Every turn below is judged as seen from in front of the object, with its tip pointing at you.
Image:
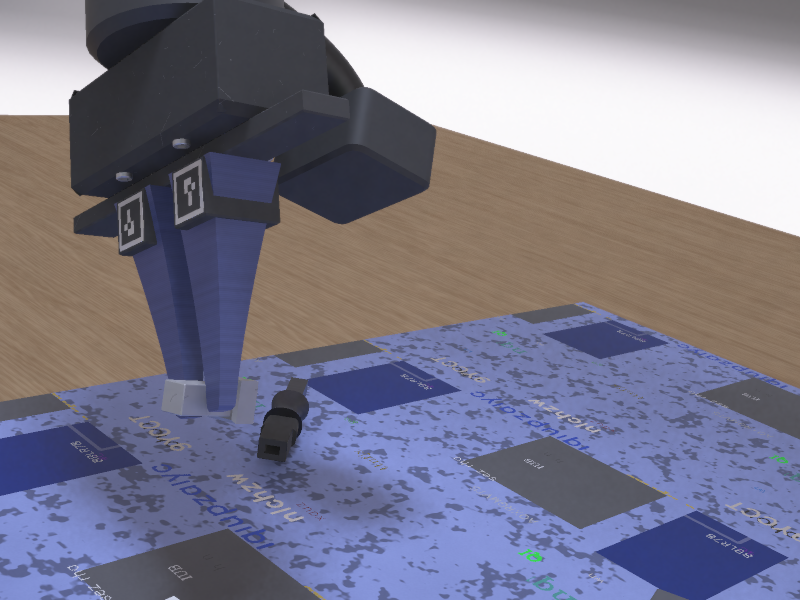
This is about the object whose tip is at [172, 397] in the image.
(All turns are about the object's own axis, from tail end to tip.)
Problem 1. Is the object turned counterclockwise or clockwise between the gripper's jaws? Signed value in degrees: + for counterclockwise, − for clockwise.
-16
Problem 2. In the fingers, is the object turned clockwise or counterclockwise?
Clockwise
